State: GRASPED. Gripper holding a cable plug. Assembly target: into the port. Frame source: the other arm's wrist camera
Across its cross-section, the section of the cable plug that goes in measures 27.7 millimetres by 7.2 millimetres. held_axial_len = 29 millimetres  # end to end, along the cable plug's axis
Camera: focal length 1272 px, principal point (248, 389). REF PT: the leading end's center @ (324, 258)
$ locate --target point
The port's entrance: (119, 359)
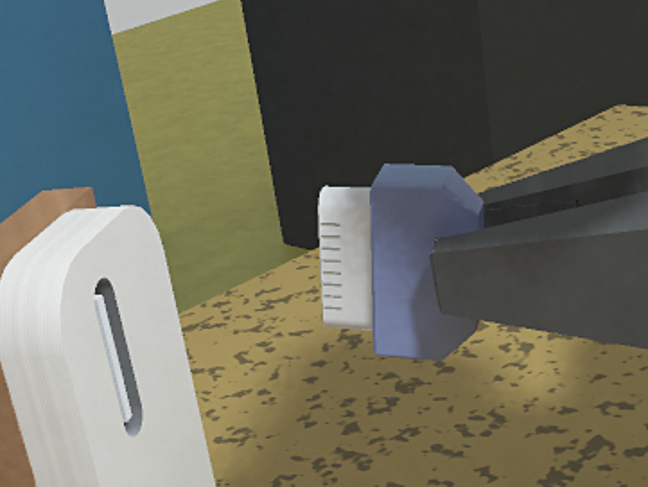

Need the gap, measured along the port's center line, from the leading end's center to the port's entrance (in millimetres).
23.4

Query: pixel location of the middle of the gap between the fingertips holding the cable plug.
(444, 255)

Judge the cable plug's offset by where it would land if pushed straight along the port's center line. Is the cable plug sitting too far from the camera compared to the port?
Yes

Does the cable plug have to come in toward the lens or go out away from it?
in

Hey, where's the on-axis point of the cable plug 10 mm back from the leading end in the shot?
(377, 261)

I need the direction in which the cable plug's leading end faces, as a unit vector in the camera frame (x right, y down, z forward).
[-0.95, -0.09, 0.29]

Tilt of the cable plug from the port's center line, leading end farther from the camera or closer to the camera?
closer

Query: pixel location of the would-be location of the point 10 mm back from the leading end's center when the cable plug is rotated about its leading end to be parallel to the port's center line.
(376, 255)

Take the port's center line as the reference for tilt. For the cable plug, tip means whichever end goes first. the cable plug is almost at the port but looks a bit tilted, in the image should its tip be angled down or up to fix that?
its tip should be angled down.

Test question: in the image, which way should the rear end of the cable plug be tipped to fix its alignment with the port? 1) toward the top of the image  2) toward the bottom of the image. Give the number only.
1

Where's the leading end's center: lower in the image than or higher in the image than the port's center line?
higher

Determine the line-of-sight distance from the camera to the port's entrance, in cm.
20.8 cm

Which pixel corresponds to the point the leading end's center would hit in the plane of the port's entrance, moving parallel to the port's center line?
(208, 265)

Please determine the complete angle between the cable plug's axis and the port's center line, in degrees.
6.9
